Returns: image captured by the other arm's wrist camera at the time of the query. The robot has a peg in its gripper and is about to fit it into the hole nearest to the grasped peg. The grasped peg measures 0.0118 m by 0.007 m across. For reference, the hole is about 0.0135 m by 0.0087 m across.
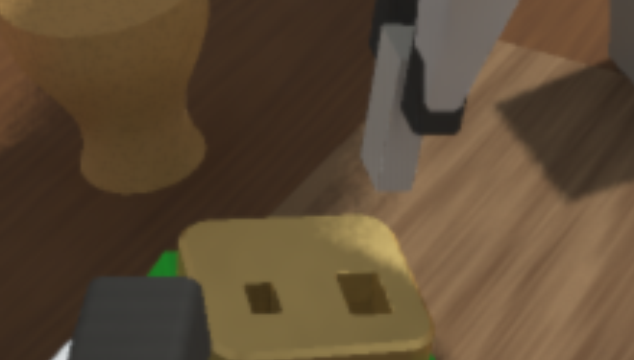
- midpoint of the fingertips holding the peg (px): [412, 88]
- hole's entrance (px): [364, 292]
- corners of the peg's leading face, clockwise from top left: [360, 155], [395, 154], [412, 190], [376, 191]

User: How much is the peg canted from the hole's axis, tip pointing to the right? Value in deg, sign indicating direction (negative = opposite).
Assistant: 0

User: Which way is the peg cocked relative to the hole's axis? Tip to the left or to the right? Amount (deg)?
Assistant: 0 deg
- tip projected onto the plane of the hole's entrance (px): [364, 292]
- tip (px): [386, 172]

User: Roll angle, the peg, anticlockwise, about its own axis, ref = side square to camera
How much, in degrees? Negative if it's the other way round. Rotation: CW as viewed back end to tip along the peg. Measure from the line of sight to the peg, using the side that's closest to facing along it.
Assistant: +22
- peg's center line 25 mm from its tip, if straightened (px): [407, 56]
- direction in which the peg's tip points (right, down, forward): [-0.19, 0.75, 0.63]
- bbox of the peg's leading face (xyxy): [360, 154, 412, 191]
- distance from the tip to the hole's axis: 0.0 mm
